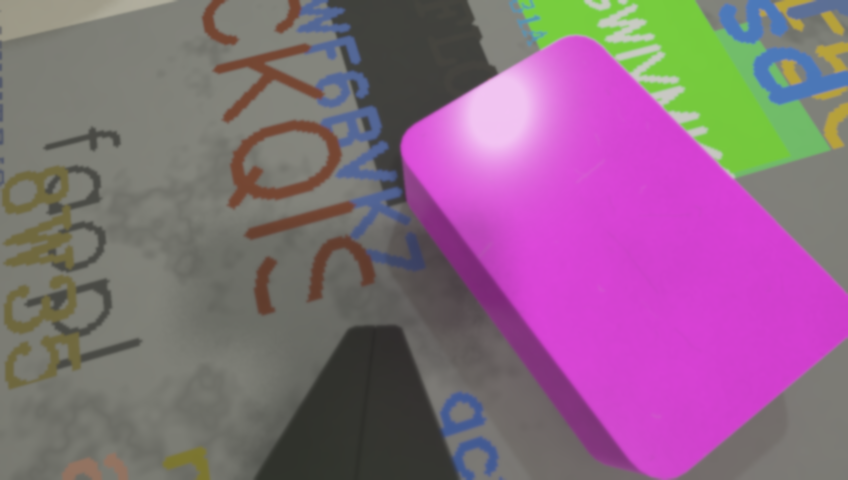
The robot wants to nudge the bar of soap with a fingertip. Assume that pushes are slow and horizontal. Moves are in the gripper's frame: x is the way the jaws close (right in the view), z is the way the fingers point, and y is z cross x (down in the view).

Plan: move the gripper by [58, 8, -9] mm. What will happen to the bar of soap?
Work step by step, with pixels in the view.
The push goes from [376, 331] to [688, 388].
In the view, it goes mostly right.
The center of mass is at [594, 242]. Projected to the push's height, it's at [602, 233].
The push's line passes below the center of mass.
Pushing right, below the center of mass, turns it counterclockwise.
Answer: It slides, and turns counterclockwise by about 25° (seen from above).
